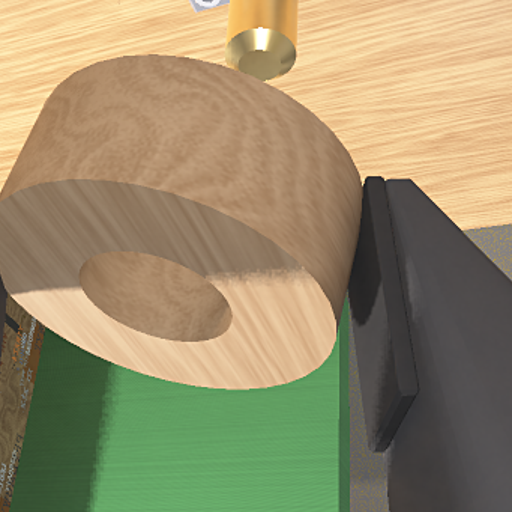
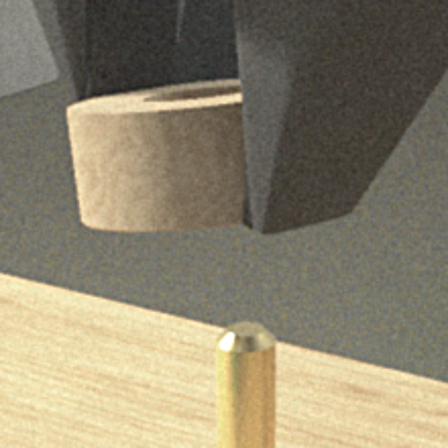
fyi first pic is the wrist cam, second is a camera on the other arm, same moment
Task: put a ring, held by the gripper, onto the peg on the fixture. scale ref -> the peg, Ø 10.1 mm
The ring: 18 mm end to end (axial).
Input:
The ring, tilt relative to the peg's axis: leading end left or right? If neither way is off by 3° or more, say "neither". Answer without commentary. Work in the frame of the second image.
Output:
right
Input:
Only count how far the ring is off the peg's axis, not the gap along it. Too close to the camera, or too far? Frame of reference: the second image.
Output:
Too far.
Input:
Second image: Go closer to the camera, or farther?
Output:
Closer.
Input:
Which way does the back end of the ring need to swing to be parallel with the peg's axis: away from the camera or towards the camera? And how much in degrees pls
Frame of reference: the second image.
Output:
towards, 9°
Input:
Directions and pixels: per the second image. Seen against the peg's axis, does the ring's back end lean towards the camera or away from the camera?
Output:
away
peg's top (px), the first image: [259, 65]
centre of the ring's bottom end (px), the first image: [196, 181]
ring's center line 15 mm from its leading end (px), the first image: [162, 276]
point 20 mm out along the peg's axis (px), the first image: [252, 179]
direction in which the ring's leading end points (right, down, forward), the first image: [0.29, -0.82, 0.50]
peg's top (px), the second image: [245, 329]
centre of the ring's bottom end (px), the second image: [213, 205]
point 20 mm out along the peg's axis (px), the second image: [244, 214]
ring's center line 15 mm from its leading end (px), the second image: [202, 114]
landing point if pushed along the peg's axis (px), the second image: [215, 317]
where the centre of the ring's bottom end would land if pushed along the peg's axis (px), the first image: [208, 69]
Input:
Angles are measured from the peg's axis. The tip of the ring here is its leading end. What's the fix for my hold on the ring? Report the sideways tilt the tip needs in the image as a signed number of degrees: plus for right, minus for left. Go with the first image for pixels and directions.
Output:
-11°
